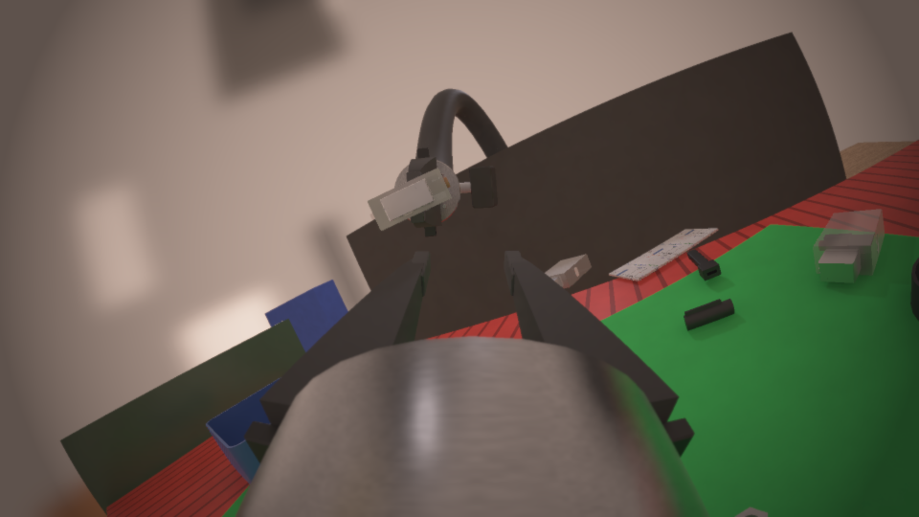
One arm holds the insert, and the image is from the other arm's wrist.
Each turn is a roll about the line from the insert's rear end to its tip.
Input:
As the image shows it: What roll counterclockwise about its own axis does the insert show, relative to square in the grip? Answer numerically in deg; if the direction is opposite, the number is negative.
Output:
19
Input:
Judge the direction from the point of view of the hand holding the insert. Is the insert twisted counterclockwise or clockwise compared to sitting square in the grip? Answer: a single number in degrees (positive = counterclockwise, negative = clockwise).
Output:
-19
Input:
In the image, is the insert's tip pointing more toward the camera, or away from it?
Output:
Toward
